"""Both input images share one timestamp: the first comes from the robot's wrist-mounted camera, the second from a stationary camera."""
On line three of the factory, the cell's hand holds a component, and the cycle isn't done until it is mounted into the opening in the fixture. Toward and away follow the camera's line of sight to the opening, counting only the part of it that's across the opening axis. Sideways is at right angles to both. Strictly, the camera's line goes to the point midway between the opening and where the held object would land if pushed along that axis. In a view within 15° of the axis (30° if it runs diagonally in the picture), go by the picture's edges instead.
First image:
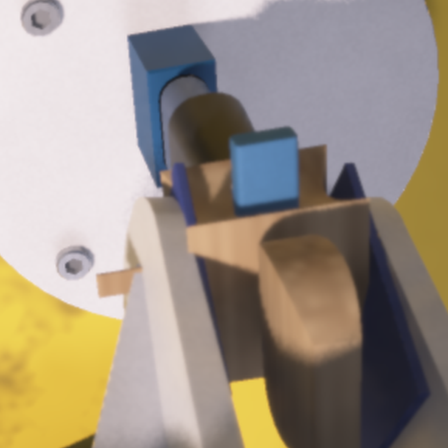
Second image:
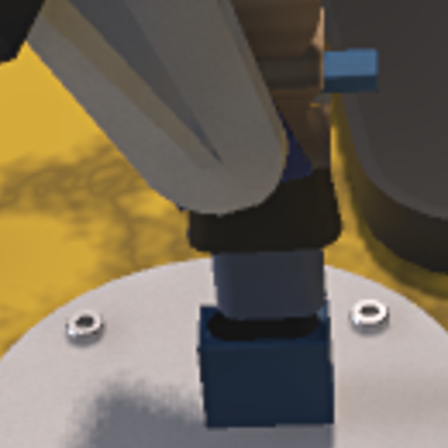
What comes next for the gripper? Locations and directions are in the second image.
Move the component 1.5 mm to the left. Then guide it straight in.
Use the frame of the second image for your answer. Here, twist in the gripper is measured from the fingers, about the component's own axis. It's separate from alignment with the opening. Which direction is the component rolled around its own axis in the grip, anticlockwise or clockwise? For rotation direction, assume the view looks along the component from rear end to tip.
Anticlockwise
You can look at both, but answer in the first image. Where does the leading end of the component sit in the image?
(186, 127)
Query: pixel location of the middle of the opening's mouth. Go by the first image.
(185, 126)
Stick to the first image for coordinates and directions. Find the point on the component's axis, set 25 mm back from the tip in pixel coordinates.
(230, 207)
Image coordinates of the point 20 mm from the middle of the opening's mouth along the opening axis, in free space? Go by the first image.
(219, 186)
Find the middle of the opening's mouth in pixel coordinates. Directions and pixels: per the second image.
(263, 323)
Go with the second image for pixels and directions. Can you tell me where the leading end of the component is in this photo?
(271, 303)
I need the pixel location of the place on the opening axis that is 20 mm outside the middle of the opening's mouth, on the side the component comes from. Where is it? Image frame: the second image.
(253, 218)
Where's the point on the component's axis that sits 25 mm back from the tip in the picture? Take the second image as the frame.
(258, 171)
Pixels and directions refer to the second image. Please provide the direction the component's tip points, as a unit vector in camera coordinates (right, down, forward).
[0.08, 0.83, 0.55]
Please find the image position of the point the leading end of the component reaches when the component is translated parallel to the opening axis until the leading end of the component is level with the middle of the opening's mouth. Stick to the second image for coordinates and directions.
(273, 320)
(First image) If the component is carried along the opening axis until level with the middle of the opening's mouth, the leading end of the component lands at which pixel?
(181, 118)
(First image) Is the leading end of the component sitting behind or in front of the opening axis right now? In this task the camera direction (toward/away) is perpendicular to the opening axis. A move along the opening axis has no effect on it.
In front
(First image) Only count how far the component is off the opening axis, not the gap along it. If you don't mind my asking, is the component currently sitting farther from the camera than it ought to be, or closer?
closer
